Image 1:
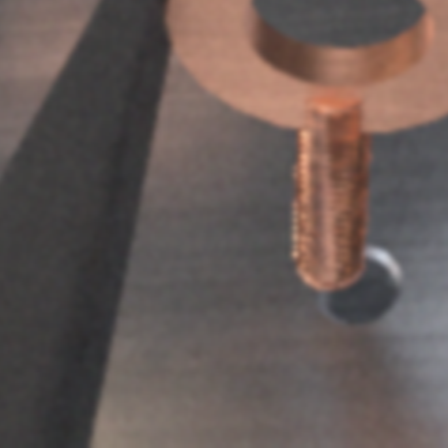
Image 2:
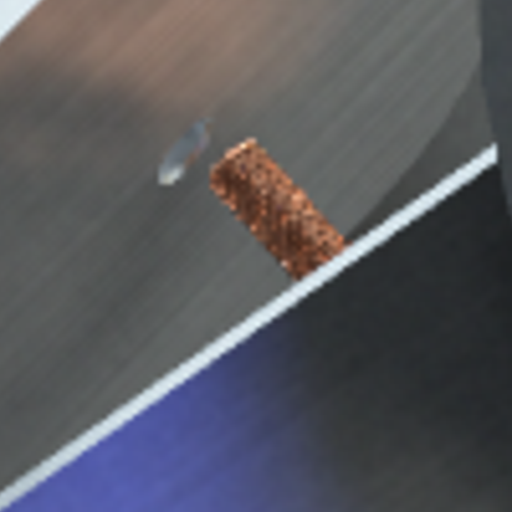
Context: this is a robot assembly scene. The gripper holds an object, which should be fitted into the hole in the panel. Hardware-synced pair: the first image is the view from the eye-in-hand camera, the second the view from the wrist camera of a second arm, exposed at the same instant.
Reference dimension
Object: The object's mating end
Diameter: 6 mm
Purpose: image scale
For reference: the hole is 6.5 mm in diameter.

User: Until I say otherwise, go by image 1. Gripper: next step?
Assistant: Swing the object's rear end 10 deg left and 6 deg to the far side, pivoting on its tip. Shift the object 1.7 mm right. Then push it straight in.
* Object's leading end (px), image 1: (329, 259)
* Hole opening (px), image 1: (357, 285)
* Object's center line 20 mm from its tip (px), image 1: (334, 115)
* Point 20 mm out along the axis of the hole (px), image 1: (317, 134)
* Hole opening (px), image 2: (186, 151)
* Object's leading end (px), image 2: (232, 163)
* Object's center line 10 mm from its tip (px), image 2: (301, 240)
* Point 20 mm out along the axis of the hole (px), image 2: (354, 283)
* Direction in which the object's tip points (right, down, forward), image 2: [-0.60, -0.70, 0.40]
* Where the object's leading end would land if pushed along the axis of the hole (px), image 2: (199, 137)
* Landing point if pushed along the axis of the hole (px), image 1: (337, 288)
